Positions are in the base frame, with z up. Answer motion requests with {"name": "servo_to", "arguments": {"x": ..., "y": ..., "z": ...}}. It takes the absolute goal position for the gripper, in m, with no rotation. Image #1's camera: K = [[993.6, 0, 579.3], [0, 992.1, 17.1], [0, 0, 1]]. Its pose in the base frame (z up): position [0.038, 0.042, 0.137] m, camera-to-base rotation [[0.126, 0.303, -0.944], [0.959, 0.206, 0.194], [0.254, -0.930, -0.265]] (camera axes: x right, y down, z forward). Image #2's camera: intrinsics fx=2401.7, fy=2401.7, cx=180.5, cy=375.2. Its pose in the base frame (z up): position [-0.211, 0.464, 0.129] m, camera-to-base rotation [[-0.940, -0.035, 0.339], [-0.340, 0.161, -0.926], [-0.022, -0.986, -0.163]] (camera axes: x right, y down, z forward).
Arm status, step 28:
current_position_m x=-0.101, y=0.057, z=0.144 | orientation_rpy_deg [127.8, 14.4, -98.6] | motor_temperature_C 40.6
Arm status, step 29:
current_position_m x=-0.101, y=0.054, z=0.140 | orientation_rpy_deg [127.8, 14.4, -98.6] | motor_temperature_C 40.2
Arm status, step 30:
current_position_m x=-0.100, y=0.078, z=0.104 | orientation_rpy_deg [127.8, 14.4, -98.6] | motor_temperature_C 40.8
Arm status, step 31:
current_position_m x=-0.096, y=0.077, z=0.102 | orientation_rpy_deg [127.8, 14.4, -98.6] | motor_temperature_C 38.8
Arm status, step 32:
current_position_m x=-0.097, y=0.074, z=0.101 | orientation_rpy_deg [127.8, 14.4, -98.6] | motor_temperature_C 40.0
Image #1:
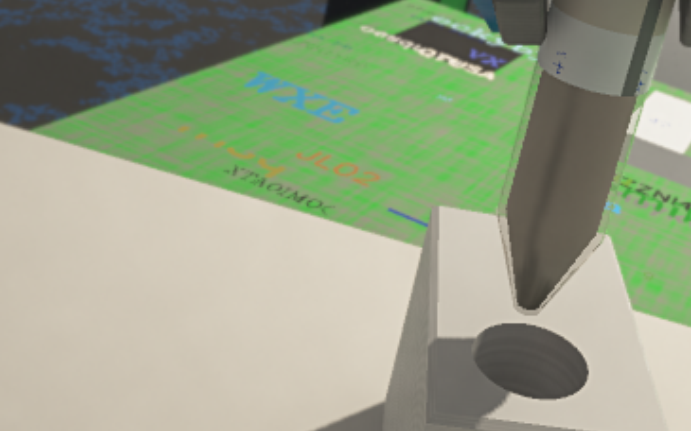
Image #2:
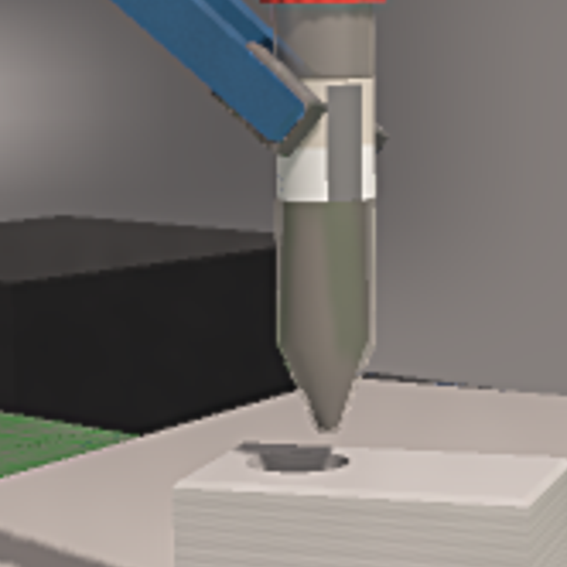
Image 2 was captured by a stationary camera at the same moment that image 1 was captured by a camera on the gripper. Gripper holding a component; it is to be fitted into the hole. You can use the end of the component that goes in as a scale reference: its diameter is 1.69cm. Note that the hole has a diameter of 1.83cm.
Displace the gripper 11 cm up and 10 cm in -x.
{"name": "servo_to", "arguments": {"x": -0.197, "y": 0.074, "z": 0.211}}
